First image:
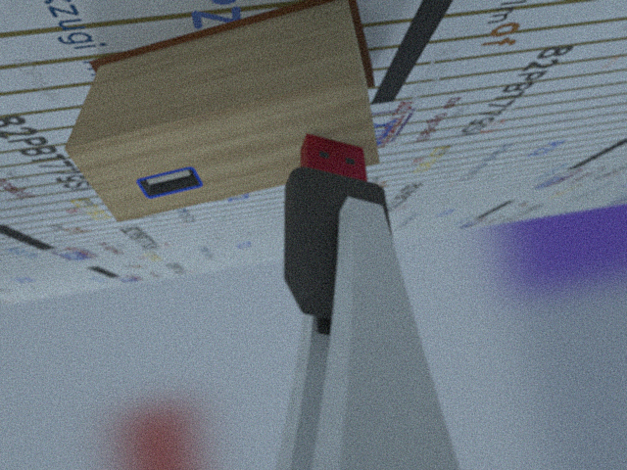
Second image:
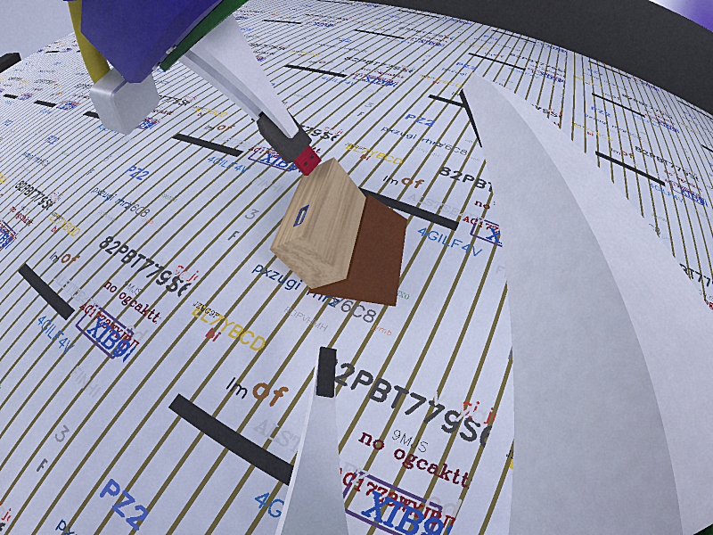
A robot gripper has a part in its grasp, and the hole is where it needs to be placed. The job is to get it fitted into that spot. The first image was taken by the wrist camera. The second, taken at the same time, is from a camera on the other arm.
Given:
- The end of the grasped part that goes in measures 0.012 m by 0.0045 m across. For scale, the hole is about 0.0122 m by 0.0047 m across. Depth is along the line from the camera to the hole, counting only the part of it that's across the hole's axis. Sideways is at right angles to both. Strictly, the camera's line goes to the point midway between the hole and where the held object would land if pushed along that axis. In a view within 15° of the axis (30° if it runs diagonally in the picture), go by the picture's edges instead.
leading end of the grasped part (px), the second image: (313, 168)

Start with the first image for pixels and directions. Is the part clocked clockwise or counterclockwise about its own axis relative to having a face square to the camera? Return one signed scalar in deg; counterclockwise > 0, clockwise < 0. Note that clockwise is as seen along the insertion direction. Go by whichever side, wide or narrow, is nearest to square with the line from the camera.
-23.5
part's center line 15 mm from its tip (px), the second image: (296, 147)
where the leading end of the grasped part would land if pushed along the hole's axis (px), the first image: (330, 137)
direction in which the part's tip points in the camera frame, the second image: [0.55, 0.61, 0.57]
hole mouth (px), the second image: (301, 215)
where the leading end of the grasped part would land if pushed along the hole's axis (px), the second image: (316, 172)
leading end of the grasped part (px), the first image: (331, 148)
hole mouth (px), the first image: (169, 182)

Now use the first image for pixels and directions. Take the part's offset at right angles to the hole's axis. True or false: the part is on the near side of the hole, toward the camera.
True
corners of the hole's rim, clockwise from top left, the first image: (138, 181), (191, 168), (200, 184), (148, 196)
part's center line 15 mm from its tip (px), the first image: (335, 199)
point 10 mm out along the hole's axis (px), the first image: (162, 215)
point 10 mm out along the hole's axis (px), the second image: (288, 201)

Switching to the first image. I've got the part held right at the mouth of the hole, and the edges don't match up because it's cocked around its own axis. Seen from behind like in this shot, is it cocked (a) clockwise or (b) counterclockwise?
a

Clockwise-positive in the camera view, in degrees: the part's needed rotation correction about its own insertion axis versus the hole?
-33.7°
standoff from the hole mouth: 3.4 mm
